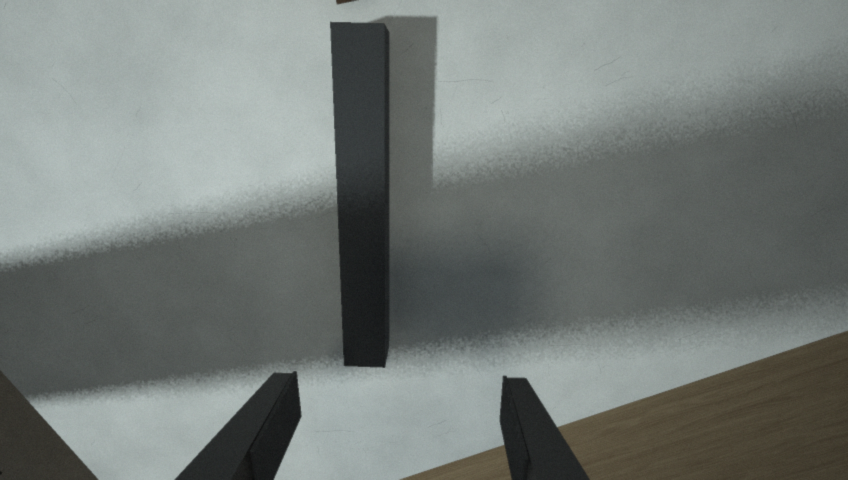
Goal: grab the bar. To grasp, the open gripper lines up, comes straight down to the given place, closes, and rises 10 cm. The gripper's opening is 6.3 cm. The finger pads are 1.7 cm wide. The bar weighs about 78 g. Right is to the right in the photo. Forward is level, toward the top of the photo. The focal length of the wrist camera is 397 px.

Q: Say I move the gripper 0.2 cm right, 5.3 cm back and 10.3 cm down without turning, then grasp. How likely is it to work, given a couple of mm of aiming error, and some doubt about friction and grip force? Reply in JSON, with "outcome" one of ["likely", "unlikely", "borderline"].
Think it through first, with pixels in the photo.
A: Open fingertips: (367, 351) and (472, 353)
Their height above the table: 0.6 cm
Way in: a finger hits the bar at (361, 366).
Answer: {"outcome": "unlikely"}

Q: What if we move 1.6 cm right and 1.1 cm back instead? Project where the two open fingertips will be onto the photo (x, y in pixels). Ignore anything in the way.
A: (353, 422) and (550, 427)

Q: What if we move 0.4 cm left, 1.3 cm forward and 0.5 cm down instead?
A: (286, 349) and (486, 353)

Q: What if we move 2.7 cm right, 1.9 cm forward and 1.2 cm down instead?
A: (388, 321) and (582, 324)
